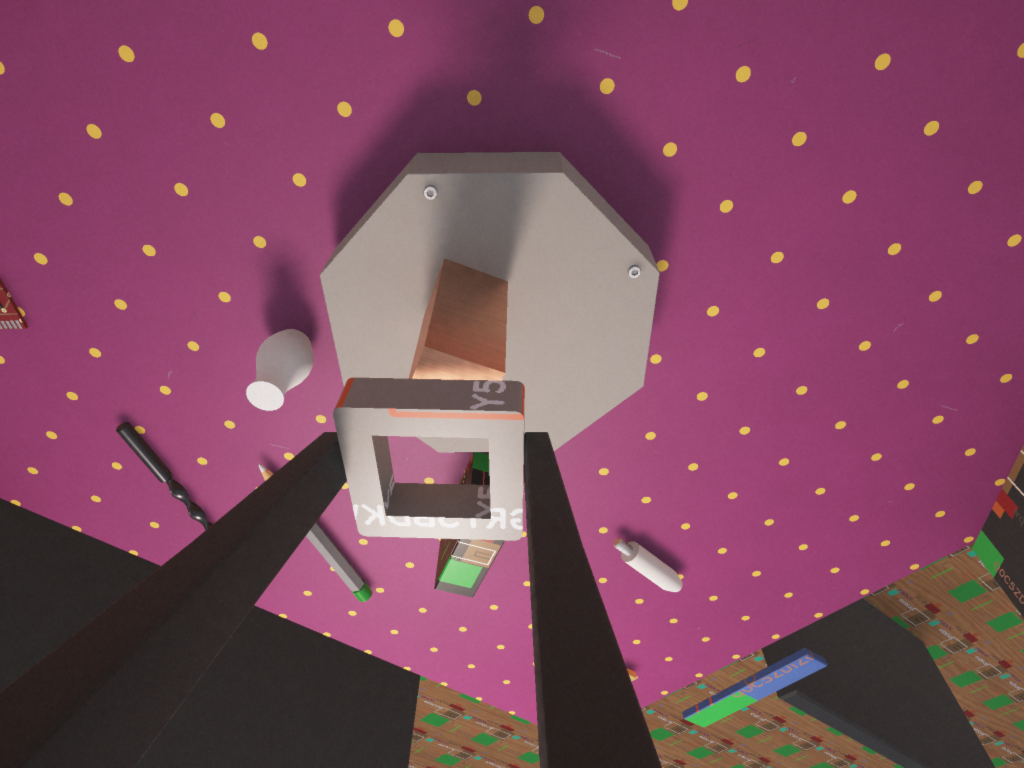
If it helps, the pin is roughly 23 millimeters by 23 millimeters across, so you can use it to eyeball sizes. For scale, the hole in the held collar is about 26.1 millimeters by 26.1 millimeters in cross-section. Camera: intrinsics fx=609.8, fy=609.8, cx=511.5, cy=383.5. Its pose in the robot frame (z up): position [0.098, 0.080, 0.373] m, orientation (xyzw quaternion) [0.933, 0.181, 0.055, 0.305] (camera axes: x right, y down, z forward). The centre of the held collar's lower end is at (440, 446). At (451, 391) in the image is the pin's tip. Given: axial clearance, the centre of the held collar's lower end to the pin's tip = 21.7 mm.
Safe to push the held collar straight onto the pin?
Not yet. Roll the held collar 22 deg clockwise, as seen from its rear end. Then push it straight on.

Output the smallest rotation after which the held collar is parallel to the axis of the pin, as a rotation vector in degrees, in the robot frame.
[0, 2, 0]

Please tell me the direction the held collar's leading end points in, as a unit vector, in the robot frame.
[0.03, 0.00, -1.00]

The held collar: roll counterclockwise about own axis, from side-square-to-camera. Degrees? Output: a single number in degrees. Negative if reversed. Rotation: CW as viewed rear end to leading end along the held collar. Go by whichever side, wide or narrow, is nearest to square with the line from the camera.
12

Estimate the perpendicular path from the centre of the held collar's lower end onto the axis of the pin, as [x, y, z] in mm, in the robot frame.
[0.5, 1.1, 0.0]
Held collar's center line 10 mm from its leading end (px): (435, 474)
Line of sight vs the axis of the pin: 37 deg
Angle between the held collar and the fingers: 24 deg
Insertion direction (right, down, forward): [0.01, -0.59, 0.81]
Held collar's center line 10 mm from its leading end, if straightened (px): (436, 474)
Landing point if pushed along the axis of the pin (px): (448, 394)
